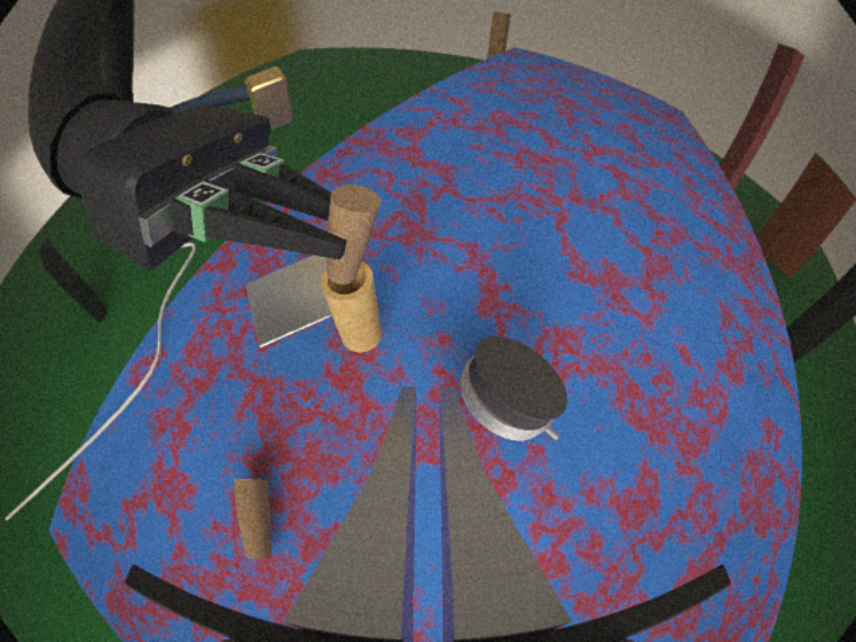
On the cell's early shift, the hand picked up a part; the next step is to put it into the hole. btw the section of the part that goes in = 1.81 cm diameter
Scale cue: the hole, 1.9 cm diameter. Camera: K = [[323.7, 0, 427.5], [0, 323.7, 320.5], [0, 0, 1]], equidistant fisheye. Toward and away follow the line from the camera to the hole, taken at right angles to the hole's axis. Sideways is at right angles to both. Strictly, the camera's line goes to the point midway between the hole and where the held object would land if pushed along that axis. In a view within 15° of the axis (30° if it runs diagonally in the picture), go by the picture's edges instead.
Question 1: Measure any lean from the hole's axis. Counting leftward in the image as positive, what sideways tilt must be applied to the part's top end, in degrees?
17°

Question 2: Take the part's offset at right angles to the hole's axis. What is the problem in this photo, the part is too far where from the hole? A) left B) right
A

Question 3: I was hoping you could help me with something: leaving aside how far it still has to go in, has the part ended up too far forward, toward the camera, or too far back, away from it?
forward

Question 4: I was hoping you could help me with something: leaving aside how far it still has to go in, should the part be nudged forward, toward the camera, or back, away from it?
back
